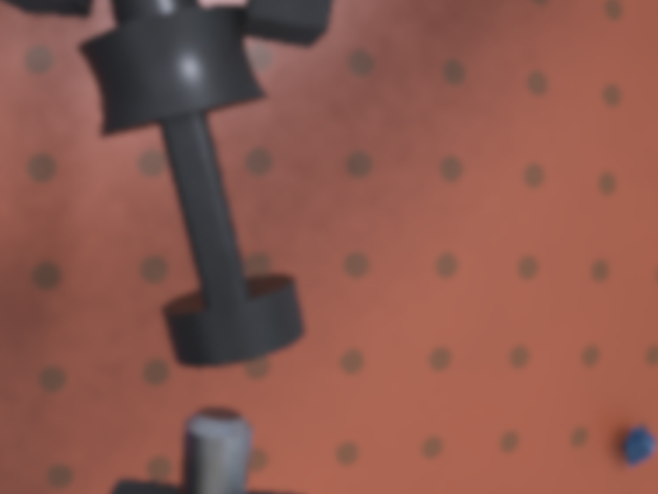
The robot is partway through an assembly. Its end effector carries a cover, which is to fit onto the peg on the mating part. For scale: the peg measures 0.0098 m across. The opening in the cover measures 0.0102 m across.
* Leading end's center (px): x=240, y=345
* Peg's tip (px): x=219, y=413
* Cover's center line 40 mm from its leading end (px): x=172, y=71
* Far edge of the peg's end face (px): x=220, y=406
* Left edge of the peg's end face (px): x=197, y=411
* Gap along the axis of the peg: 0.83 cm
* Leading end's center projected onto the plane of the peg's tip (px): x=235, y=400
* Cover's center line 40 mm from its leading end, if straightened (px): x=266, y=64
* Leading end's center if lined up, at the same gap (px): x=224, y=356

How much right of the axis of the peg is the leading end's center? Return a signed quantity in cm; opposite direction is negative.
0.21

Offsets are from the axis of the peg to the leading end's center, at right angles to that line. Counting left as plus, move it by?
2.1 mm

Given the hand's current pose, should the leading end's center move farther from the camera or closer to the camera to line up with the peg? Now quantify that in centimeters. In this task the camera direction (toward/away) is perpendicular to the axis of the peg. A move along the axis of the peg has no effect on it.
Closer, 0.65 cm

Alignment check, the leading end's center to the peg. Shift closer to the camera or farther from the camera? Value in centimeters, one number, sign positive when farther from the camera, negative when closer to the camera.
-0.65

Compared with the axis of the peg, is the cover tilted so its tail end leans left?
Yes

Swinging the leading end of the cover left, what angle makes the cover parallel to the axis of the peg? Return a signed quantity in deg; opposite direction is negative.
18
